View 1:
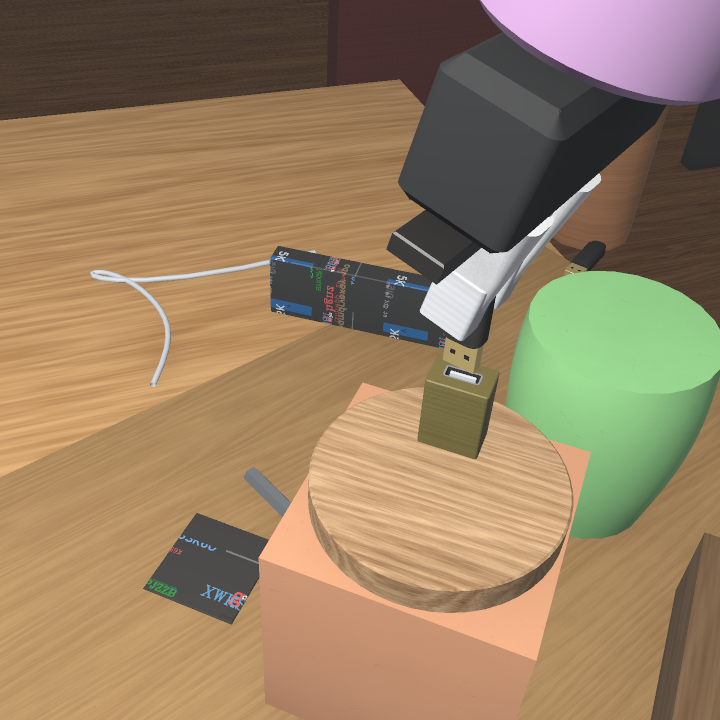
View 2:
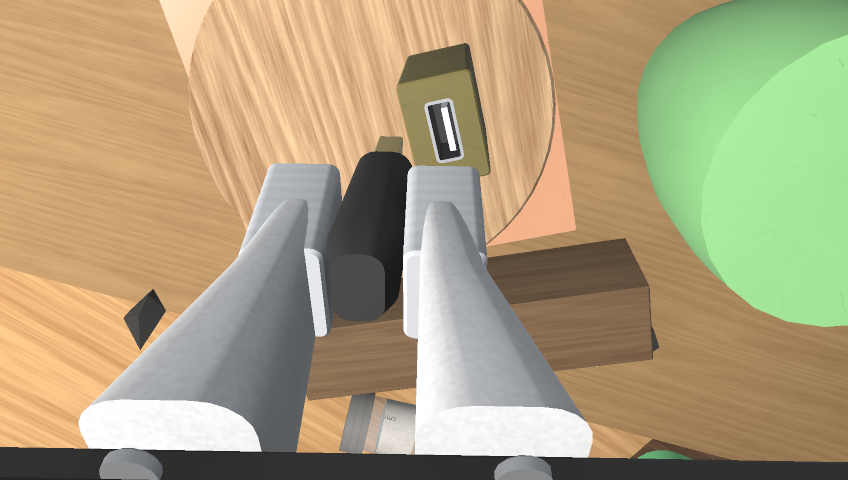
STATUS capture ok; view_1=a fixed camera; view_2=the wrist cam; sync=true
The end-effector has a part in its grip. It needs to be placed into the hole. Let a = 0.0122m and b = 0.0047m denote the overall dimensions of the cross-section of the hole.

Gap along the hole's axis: 13.9 mm
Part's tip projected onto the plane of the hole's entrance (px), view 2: [397, 143]
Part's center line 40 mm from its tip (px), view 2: [365, 259]
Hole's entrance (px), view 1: [462, 375]
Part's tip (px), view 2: [391, 165]
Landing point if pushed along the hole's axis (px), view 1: [455, 394]

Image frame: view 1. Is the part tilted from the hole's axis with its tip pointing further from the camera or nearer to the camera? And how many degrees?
Nearer, 0.2 degrees
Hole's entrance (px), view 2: [444, 131]
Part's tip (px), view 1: [460, 363]
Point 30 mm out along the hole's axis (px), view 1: [474, 308]

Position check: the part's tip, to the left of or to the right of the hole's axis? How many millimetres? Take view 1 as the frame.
Left, 1.3 mm

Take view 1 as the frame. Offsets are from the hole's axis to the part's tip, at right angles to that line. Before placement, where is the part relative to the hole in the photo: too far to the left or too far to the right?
It's too far to the left.
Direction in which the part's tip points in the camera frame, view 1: [-0.05, 0.76, 0.65]

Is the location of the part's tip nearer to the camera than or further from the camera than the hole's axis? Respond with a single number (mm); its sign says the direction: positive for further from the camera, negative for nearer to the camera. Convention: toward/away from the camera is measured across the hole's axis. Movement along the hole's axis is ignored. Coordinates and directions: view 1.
-10.4
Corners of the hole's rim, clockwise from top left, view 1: [448, 366], [481, 375], [477, 384], [444, 374]
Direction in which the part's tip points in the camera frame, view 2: [0.05, -0.43, 0.90]

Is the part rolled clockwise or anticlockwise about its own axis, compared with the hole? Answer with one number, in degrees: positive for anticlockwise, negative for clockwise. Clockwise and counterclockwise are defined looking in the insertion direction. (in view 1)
-14.0

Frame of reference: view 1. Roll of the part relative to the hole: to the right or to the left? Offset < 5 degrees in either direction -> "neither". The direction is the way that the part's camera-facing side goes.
Left
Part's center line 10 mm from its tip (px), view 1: [464, 341]
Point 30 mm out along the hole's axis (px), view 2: [440, 182]
